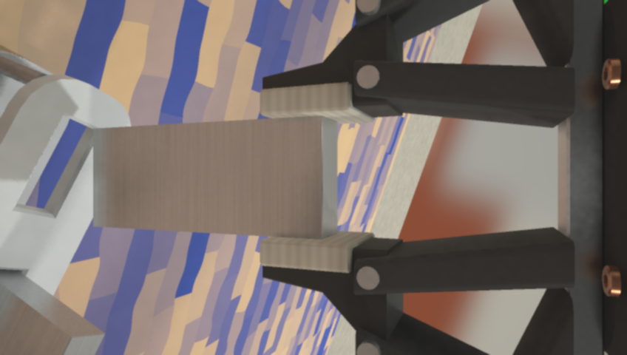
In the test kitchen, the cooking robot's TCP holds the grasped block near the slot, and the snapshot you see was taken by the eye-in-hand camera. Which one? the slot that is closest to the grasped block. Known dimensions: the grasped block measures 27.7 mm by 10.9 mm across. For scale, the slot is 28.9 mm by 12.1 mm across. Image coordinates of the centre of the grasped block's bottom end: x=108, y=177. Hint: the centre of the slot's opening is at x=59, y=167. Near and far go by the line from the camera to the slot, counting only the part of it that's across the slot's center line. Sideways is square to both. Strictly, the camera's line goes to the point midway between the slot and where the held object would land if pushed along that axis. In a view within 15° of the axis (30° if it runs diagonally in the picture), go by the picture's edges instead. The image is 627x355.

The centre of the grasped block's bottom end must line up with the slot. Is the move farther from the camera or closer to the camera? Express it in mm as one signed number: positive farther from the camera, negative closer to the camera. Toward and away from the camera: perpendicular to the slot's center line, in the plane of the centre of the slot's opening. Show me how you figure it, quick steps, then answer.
Leading end at x=108, y=177, slot at x=59, y=167
Gap along the axis ≈ 14.4 mm
Pushed straight in, it lands at x=76, y=161
Its miss has a component of 11.0 px farther from the camera
Scale that way ≈ 2.85 px/mm
Offset = 11.0 / 2.85 = 3.9 mm
=> -3.9
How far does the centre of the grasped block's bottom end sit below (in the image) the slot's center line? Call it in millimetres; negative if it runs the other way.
-3.9
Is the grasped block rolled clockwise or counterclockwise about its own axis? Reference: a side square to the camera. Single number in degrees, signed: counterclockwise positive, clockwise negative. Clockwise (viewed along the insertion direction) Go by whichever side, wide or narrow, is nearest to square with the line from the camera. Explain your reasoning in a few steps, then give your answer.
Across its leading end, its midline runs from x=108, y=224 to x=108, y=130
Square to the camera, that would run from x=108, y=224 to x=108, y=130
So it's rolled about 0°
=> 0
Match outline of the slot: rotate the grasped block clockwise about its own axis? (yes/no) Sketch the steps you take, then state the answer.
Across its leading end, its midline runs from x=108, y=224 to x=108, y=130
Matched to the slot, that would run from x=98, y=224 to x=117, y=133
So it's rolled about 15° counterclockwise
=> Yes
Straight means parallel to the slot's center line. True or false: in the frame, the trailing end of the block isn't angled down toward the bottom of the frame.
True
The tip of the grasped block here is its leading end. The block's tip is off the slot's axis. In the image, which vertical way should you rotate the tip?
Up
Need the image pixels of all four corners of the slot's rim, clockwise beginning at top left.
x=65, y=116, x=97, y=131, x=54, y=215, x=16, y=207
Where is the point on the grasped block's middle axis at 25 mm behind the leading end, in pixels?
x=177, y=177
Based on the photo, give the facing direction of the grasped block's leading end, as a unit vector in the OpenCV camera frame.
[-0.93, 0.00, 0.37]
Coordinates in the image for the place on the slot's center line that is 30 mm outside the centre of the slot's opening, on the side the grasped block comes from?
x=129, y=204
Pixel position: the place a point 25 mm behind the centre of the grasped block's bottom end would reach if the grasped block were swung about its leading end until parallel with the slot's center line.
x=169, y=208
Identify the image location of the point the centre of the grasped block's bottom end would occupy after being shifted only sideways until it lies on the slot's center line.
x=91, y=184
